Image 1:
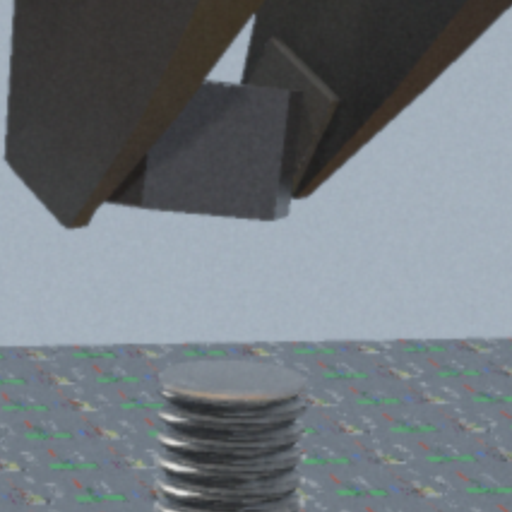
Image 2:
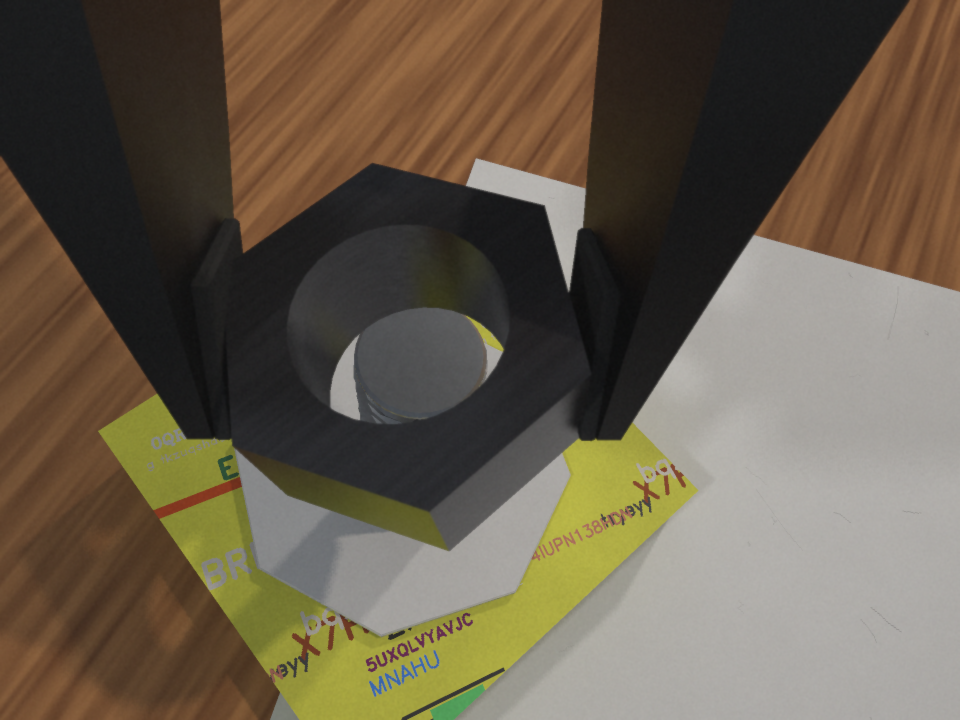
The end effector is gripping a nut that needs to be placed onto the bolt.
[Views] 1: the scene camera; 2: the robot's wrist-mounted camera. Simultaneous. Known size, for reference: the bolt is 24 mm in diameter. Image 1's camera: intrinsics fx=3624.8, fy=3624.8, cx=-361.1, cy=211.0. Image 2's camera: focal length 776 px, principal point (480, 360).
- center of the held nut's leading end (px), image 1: (161, 204)
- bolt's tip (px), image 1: (232, 375)
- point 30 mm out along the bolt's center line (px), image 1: (237, 186)
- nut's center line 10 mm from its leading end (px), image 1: (168, 142)
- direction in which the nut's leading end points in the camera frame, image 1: [-0.11, 0.99, 0.07]
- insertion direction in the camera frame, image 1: [0.00, 0.98, 0.17]
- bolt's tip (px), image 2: (420, 354)
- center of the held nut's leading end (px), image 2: (421, 388)
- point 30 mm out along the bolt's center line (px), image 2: (424, 257)
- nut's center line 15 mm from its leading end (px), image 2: (404, 339)
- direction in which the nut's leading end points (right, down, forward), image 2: [0.06, 0.42, 0.91]
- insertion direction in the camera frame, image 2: [-0.09, 0.44, 0.89]
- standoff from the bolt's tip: 24.7 mm
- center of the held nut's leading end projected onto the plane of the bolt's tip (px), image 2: (418, 450)
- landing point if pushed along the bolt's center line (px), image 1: (157, 355)
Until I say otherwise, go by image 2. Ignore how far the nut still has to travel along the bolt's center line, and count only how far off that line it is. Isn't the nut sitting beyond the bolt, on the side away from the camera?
No
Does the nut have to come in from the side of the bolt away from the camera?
No
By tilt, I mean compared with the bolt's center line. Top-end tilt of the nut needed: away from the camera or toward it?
The top end needs tilting 2° away from the camera.
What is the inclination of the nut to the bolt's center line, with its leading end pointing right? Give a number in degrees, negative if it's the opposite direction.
+8
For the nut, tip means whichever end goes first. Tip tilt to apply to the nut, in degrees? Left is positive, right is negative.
+8°
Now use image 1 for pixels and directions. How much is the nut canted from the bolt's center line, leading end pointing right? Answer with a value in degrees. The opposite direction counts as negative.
-5
